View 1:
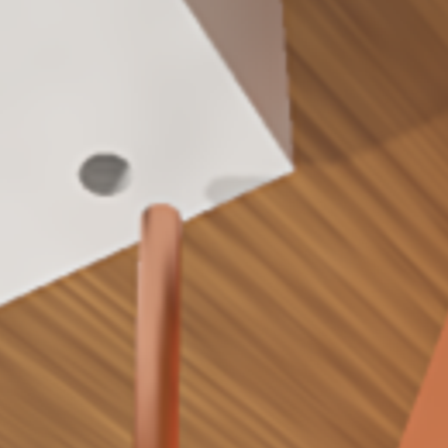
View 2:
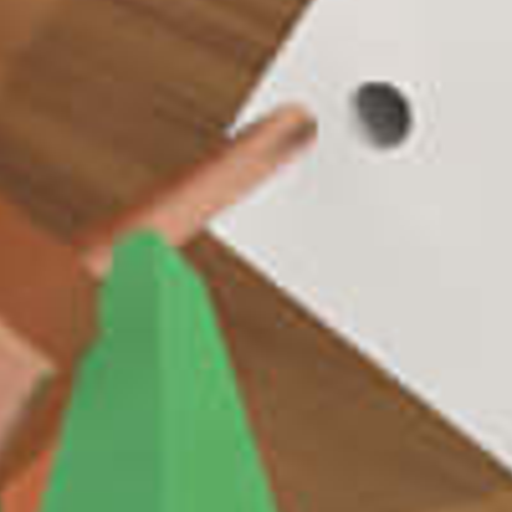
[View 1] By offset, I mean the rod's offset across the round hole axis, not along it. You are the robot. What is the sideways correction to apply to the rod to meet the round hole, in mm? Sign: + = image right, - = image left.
-5.2 mm

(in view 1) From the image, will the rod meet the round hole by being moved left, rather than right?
Yes

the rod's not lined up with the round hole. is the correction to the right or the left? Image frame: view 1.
to the left

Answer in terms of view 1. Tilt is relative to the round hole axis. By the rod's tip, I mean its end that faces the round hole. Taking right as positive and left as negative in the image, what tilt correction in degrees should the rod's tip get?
-2°

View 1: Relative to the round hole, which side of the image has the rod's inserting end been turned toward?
Right

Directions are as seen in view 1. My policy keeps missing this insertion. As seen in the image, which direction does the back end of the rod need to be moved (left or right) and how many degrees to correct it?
Right, 2 degrees

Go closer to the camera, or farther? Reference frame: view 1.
Closer.

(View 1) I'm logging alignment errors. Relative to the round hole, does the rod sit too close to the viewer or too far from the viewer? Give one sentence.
It sits too far from the viewer.

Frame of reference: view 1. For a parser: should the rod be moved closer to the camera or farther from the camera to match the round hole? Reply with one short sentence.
It should be moved closer to the camera.
